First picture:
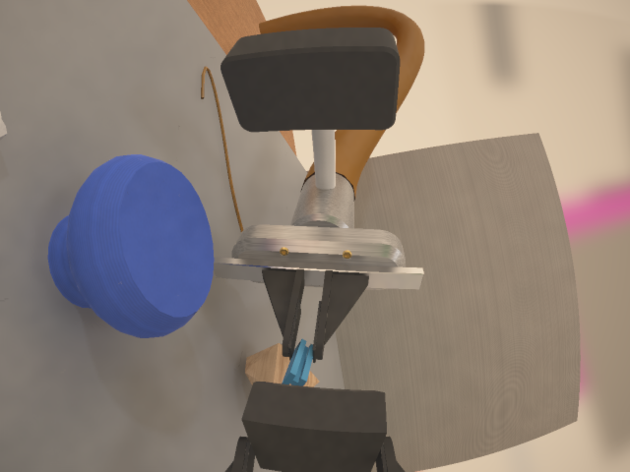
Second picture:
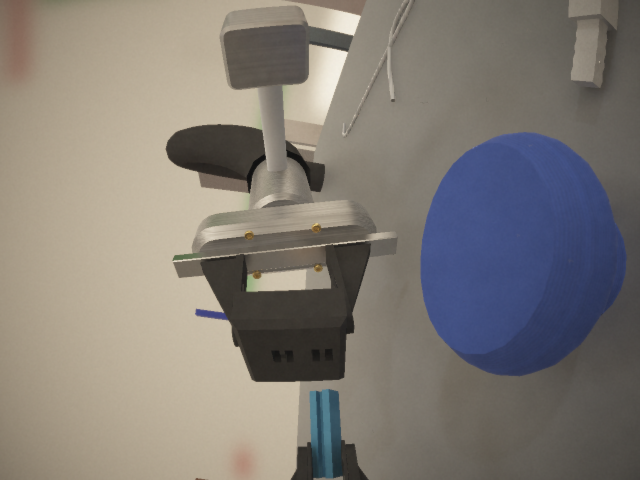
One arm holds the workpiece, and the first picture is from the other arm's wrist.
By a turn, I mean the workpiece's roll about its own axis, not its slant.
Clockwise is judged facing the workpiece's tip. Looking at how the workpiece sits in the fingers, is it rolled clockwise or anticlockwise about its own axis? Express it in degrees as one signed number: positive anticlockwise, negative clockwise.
-29
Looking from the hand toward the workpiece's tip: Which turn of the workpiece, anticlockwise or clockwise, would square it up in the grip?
clockwise
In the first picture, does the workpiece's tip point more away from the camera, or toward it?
toward
